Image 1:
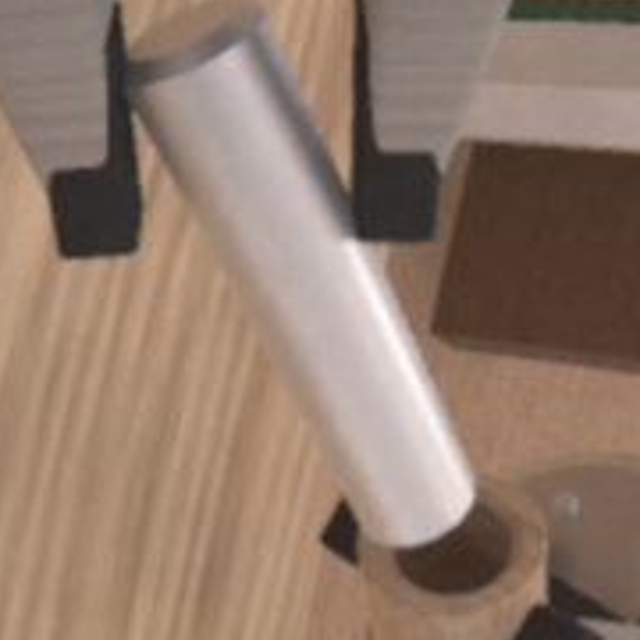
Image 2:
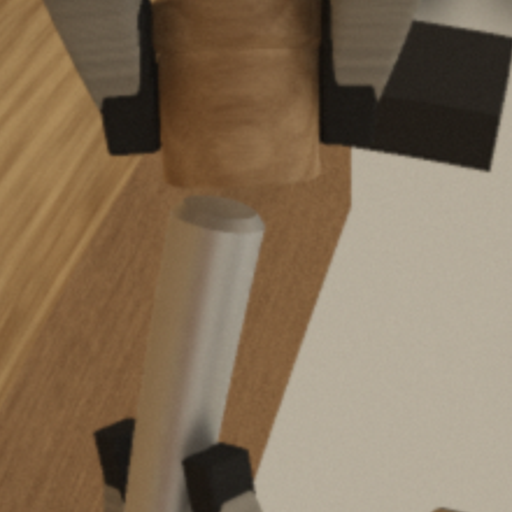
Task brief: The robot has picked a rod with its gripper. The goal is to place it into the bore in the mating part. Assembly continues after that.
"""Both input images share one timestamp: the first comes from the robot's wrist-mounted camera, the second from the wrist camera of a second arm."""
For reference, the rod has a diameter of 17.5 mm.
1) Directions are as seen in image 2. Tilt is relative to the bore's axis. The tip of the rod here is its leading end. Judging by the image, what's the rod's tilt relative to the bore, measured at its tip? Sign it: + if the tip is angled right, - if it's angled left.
14°
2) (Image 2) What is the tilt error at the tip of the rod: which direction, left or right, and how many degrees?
Right, 14°
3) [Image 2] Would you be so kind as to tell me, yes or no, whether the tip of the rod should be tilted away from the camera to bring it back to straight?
Yes
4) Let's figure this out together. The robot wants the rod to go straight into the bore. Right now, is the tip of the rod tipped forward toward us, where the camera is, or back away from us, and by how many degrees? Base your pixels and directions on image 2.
Forward toward us, 7 degrees.
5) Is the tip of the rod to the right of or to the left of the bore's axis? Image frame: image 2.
Left
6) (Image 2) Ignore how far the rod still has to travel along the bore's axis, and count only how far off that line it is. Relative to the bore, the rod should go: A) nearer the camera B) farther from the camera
A
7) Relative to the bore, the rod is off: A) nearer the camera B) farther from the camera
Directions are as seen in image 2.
B
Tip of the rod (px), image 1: [421, 509]
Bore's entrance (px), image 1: [451, 538]
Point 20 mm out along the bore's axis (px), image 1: [443, 446]
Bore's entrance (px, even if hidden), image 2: [241, 177]
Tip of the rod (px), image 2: [220, 206]
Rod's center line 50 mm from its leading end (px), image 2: [175, 438]
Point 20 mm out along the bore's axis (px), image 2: [245, 285]
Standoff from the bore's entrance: 5.3 mm
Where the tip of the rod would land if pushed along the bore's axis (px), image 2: [219, 178]
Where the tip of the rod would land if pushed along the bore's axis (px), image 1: [424, 531]
